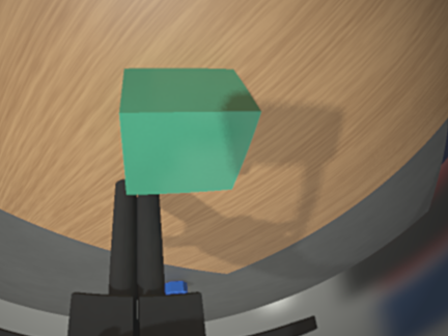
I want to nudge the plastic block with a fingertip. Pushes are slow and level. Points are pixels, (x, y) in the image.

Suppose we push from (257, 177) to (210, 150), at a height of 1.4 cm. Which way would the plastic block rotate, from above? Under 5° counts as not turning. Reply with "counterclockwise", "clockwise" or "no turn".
clockwise
